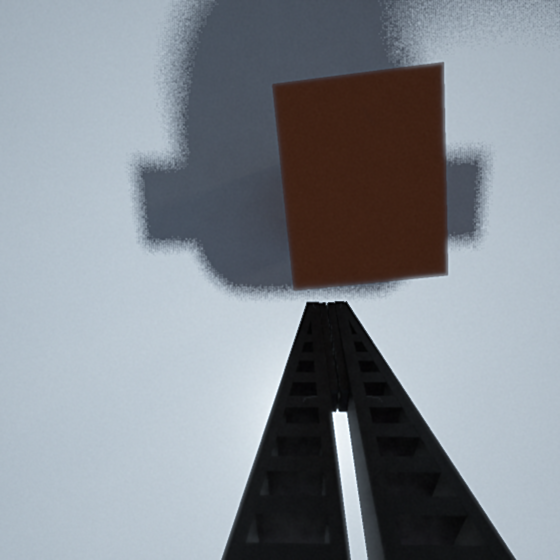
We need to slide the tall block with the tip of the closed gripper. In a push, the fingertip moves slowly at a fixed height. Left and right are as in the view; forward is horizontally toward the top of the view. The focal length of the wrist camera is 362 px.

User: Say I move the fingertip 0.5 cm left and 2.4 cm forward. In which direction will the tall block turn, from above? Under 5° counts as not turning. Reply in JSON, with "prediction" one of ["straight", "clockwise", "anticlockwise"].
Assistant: {"prediction": "clockwise"}
